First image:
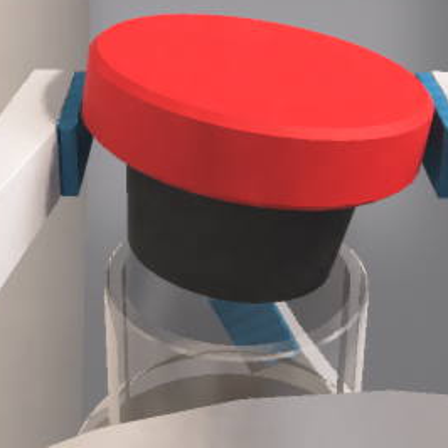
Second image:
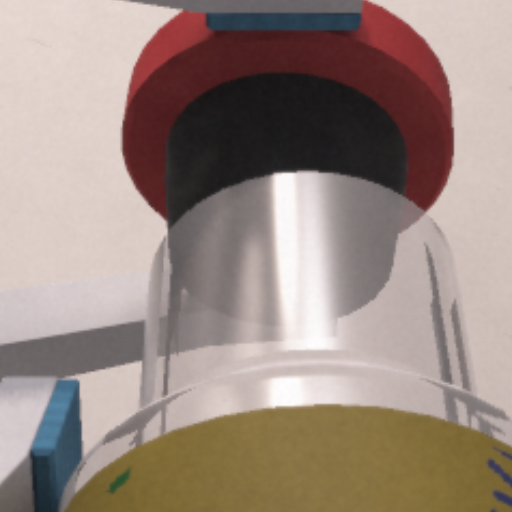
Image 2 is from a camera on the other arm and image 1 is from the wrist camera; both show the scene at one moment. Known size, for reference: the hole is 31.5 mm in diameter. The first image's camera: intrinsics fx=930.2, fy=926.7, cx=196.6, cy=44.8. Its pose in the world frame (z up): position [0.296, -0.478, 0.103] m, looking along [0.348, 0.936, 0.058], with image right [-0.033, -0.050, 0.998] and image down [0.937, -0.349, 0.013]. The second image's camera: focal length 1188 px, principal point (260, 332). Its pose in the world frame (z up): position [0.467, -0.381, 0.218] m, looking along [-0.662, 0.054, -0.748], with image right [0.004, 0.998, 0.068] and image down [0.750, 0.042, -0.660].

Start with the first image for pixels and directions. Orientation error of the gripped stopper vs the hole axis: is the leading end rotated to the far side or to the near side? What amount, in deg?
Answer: near side, 4 deg
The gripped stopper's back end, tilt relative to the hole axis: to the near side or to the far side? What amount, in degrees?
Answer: far side, 4 deg
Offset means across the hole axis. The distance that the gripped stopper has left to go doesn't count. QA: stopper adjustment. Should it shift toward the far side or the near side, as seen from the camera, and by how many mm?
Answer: Far side, 3 mm
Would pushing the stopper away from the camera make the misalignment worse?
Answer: No
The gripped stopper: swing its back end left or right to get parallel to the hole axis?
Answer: left
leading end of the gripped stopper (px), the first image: (229, 244)
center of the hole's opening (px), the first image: (235, 272)
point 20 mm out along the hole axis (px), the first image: (238, 142)
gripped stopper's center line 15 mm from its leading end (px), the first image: (247, 142)
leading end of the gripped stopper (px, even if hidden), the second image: (280, 261)
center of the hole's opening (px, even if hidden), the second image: (302, 290)
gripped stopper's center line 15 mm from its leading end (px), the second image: (285, 170)
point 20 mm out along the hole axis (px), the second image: (297, 181)
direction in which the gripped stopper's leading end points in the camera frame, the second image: [-0.06, 0.82, -0.57]
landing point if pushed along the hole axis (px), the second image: (281, 296)
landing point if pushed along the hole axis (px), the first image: (228, 282)
